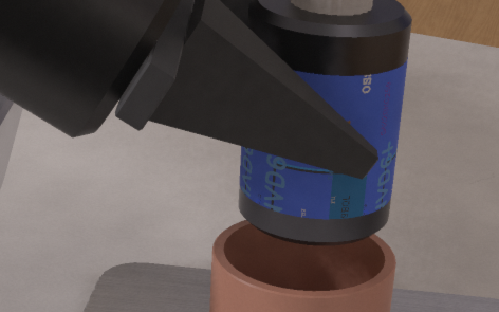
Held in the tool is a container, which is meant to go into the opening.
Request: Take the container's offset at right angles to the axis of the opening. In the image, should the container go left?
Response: Yes

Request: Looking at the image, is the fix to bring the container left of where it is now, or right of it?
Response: The fix is to bring it left.

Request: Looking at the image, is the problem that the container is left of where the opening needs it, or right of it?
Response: It's right of it.
